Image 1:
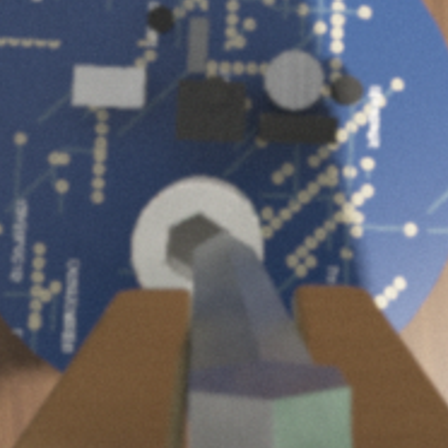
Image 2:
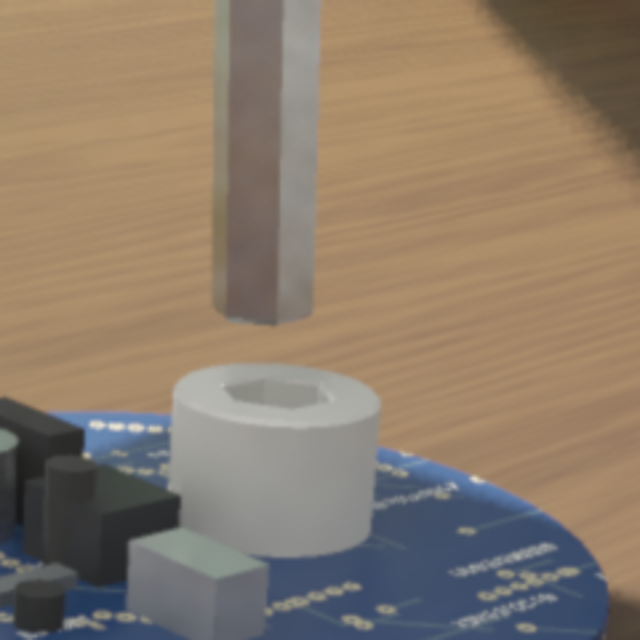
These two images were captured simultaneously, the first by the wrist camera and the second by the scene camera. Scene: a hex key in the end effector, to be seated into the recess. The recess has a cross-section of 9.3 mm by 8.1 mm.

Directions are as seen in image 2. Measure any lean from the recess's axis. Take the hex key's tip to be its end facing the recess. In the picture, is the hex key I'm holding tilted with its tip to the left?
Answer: No
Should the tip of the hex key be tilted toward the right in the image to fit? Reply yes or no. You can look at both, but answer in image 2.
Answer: no
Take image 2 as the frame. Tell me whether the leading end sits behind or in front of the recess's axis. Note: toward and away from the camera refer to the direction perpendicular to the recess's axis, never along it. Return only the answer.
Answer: Behind
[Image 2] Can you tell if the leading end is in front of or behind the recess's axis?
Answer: Behind
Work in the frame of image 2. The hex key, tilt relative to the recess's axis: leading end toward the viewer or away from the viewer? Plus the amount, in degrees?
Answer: Toward, 1°
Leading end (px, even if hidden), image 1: [223, 265]
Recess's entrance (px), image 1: [197, 249]
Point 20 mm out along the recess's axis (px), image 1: [190, 273]
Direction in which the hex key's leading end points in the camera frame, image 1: [-0.06, 0.13, 0.99]
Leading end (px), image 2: [262, 315]
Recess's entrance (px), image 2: [277, 391]
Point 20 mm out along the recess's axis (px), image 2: [294, 148]
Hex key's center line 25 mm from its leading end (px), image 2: [267, 6]
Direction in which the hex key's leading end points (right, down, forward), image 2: [-0.02, 0.93, 0.36]
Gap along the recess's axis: 5.4 mm
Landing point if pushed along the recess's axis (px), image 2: [257, 378]
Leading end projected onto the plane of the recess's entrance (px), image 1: [224, 259]
